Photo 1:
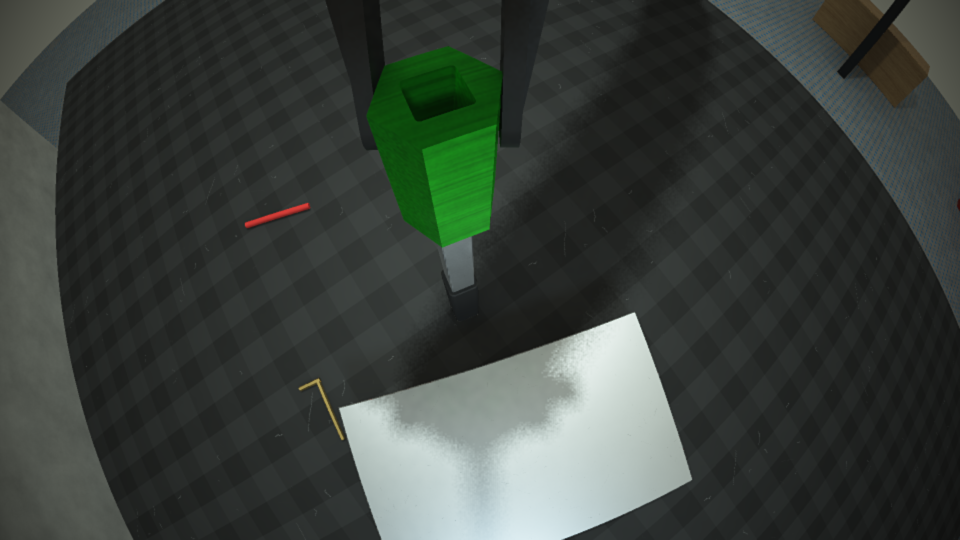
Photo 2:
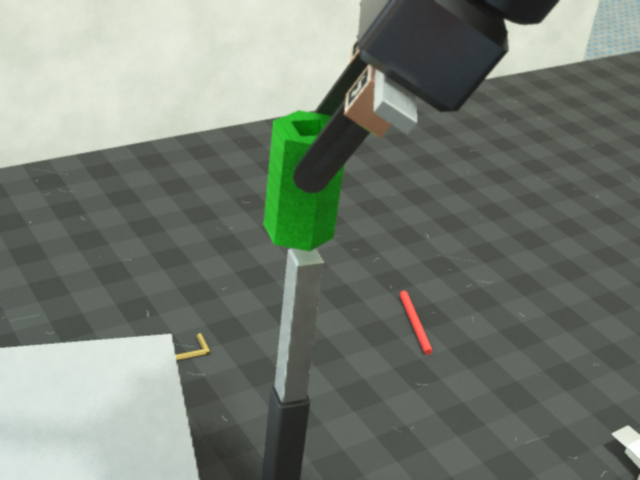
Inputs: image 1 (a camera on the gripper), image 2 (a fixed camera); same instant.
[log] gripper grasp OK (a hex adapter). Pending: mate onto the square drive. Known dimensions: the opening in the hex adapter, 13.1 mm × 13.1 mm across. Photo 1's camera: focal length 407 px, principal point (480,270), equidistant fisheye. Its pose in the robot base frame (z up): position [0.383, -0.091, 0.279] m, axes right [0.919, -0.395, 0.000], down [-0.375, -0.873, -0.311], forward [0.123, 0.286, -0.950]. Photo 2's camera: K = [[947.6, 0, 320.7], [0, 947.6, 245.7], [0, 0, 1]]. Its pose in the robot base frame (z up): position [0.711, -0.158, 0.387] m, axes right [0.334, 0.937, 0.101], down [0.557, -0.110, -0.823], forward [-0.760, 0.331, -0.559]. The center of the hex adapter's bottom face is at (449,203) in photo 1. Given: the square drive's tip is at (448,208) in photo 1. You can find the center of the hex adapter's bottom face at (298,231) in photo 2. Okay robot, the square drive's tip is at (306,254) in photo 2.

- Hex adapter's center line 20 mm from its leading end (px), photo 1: (445,168)
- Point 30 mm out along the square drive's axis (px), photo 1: (440,160)
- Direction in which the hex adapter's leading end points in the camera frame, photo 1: [-0.01, 0.32, 0.95]
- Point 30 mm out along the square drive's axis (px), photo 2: (312,195)
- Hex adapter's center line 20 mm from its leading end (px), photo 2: (303,191)
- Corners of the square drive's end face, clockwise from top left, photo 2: (290,248), (313,245), (321,259), (298,262)
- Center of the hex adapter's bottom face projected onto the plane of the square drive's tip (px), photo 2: (296,254)
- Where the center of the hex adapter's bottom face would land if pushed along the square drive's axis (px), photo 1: (452,219)

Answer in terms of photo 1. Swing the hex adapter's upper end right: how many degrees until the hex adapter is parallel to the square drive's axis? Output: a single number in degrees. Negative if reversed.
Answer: -1

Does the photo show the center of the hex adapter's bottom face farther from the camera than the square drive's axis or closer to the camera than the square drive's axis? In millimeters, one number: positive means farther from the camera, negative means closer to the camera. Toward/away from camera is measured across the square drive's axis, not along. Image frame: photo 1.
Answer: -4.5

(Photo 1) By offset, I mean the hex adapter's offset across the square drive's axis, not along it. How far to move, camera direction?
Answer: 4.5 mm away from the camera.
